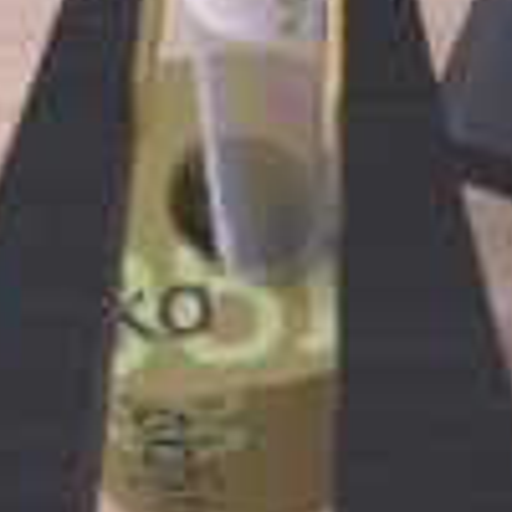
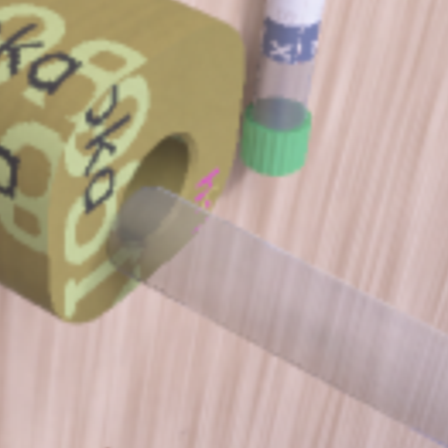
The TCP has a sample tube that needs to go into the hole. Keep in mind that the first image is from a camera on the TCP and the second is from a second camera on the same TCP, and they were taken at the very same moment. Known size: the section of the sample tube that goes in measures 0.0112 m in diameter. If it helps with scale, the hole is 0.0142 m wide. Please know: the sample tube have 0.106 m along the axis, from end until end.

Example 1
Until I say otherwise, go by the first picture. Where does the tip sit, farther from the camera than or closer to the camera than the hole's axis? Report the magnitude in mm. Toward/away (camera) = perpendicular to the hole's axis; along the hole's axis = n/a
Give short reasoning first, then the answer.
The first picture: tip at (272, 238), hole at (243, 196)
The second picture: tip at (133, 225), hole at (158, 191)
Let g be the gap along the axis, d the offset away from the first picture's camera, and s the offset to the right in the first picture
s ≈ 2.6 mm
In the first picture it looks -4.3 mm out along the axis: 0.41 g + 0.91 d - 0.01 s = -4.3
In the second picture it looks -0.8 mm out along the axis: 0.89 g + 0.36 d + 0.29 s = -0.8
Solving: g = 0.2 mm, d = -4.8 mm
Final answer: closer, 4.8 mm

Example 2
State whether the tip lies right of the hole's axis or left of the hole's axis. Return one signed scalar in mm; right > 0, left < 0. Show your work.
Tip at (272, 238), hole at (243, 196)
Gap along the axis ≈ 0.2 mm
Pushed straight in, it lands at (272, 239)
Its miss has a component of 26.2 px right
Scale that way ≈ 10.13 px/mm
Offset = 26.2 / 10.13 = 2.6 mm
Final answer: 2.6

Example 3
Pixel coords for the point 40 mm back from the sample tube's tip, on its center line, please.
(261, 51)

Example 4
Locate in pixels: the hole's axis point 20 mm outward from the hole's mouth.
(238, 107)

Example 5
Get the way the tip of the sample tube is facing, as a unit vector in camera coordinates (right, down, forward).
[0.04, 0.56, 0.83]

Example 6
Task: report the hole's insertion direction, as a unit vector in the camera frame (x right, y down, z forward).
[0.03, 0.57, 0.82]

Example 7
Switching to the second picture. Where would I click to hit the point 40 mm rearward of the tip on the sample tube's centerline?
(415, 374)

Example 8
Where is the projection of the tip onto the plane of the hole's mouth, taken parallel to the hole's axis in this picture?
(131, 224)
